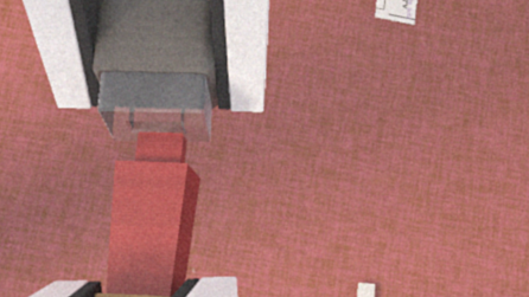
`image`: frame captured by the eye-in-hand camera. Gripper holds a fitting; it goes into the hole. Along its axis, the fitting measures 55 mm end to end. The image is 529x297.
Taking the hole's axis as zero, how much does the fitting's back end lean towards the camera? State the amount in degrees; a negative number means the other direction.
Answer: -6.8

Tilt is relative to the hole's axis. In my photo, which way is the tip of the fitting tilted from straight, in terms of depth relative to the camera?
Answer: Toward the camera

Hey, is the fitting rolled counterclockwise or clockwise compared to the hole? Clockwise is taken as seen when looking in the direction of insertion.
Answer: counterclockwise

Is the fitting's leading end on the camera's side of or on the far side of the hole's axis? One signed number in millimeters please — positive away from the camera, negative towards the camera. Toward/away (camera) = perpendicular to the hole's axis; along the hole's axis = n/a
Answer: -2.9

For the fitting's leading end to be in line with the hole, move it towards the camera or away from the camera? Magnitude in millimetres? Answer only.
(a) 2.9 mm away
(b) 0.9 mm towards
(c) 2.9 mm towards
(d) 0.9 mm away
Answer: a

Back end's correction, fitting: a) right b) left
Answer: a

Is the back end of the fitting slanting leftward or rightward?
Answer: It slants leftward.
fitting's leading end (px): (163, 134)
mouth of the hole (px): (156, 127)
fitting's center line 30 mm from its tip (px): (145, 295)
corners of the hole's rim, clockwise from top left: (128, 122), (180, 123), (183, 132), (132, 131)
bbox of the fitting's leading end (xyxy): [139, 131, 186, 138]
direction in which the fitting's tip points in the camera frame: [0.05, -0.98, 0.21]
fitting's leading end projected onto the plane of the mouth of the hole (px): (164, 121)
